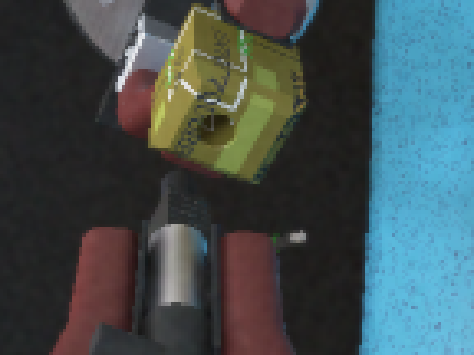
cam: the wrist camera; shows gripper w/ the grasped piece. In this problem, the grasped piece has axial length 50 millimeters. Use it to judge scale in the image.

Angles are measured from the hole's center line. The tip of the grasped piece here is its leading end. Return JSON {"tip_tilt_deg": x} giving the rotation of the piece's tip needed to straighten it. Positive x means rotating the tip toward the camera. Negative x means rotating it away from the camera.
{"tip_tilt_deg": 9}
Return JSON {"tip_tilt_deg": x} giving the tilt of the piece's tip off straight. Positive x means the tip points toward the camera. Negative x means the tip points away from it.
{"tip_tilt_deg": -9}
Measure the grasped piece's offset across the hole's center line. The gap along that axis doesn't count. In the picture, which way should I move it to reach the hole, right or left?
right
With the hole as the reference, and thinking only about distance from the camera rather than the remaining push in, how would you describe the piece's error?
Further from the camera than the target
